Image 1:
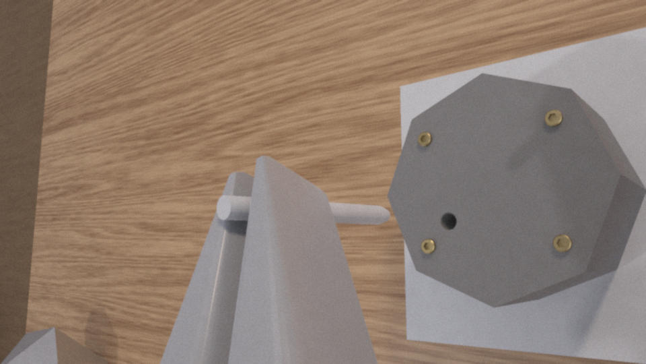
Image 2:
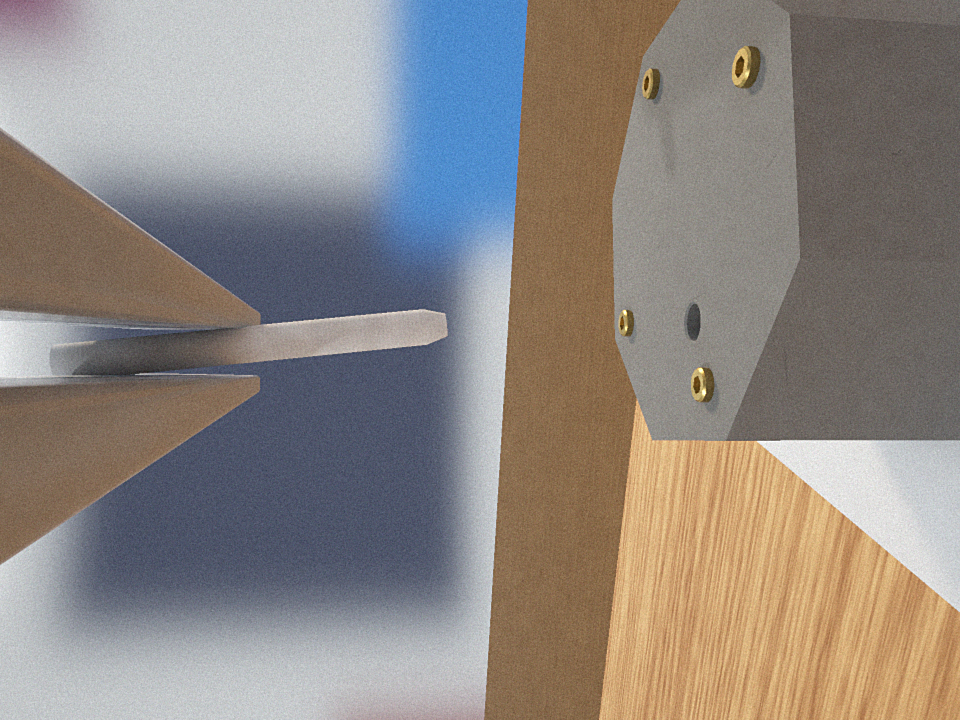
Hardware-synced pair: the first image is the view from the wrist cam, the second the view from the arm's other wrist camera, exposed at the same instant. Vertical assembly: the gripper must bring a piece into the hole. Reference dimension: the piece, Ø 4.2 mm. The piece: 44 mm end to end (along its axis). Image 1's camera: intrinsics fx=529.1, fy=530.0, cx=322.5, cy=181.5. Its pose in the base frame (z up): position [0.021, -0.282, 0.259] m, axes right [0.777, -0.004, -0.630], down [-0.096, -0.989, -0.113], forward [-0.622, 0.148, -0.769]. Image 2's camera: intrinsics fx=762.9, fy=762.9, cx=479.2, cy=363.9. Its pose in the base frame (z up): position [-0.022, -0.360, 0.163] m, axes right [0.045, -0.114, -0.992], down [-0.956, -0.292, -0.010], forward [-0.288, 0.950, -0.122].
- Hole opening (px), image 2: (692, 322)
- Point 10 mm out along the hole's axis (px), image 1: (431, 219)

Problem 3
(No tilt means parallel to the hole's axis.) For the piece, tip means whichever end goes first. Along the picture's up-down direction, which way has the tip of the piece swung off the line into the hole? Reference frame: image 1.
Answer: Upward
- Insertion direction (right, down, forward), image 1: [0.63, 0.11, 0.77]

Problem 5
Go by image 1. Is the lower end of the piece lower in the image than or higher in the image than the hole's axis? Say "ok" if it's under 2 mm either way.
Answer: ok

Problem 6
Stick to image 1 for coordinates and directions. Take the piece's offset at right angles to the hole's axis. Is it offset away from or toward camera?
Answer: Away
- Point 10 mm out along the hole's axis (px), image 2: (614, 321)

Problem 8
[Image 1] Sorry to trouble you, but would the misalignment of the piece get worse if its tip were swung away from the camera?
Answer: No

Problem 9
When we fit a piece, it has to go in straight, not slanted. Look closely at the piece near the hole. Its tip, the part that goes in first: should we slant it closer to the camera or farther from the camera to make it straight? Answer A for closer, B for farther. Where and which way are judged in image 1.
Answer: B
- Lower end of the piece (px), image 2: (446, 324)
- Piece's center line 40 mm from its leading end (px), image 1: (243, 208)
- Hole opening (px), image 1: (448, 221)
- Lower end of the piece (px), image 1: (385, 215)
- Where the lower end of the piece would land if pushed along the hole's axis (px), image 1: (445, 222)
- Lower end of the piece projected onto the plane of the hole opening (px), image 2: (692, 329)
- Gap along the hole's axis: 30.7 mm
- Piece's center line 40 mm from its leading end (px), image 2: (96, 359)
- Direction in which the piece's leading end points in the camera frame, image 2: [0.99, -0.10, 0.12]

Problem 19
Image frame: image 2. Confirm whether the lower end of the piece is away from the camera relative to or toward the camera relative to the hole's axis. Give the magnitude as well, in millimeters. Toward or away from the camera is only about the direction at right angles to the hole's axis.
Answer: Toward, 0.1 mm
